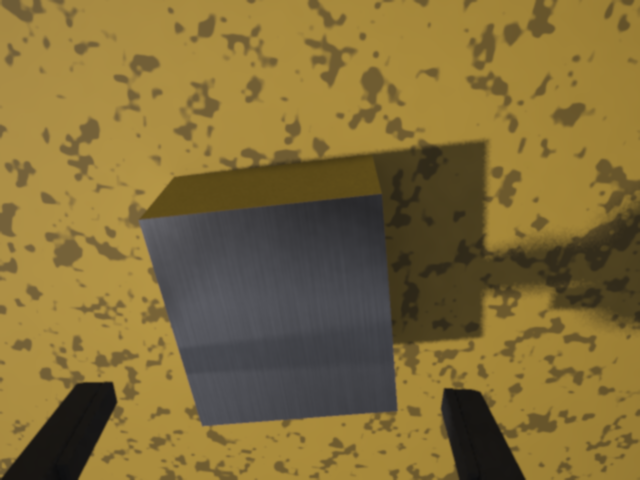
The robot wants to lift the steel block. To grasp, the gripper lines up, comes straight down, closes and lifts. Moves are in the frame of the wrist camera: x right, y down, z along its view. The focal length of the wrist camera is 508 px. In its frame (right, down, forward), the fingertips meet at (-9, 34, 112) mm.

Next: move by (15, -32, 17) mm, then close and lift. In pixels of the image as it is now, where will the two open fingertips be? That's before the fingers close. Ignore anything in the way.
(203, 246) and (485, 251)

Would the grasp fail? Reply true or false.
true

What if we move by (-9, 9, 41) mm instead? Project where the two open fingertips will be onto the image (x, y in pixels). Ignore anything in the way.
(141, 380) and (379, 385)

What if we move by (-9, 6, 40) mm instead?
(138, 371) and (378, 376)

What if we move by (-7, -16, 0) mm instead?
(85, 316) and (410, 322)
